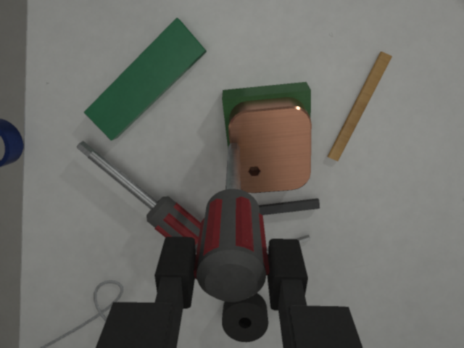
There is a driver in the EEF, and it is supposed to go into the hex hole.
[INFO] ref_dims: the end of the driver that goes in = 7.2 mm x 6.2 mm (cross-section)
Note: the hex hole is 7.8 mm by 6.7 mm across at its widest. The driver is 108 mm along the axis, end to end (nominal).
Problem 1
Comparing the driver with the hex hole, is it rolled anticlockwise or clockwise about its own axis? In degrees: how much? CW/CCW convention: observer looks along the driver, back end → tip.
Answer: 7° clockwise
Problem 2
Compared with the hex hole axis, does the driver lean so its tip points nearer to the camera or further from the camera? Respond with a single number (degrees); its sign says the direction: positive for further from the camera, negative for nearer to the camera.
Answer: 1
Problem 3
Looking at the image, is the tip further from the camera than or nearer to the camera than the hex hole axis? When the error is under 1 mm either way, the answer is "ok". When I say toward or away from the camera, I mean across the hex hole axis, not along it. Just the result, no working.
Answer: Nearer
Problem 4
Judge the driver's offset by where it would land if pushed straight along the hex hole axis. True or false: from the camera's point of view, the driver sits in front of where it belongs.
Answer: True
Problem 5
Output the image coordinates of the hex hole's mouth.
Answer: (254, 172)
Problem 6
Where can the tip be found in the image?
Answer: (233, 147)
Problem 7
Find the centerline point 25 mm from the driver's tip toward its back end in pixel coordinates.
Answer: (233, 166)
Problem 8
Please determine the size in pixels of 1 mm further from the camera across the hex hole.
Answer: 1.4
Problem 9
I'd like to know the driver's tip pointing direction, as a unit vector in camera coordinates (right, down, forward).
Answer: [0.01, -0.47, 0.88]
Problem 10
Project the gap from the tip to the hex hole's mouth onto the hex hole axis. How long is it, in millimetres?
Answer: 4.6 mm
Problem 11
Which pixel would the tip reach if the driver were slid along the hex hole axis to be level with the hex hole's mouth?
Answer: (233, 144)
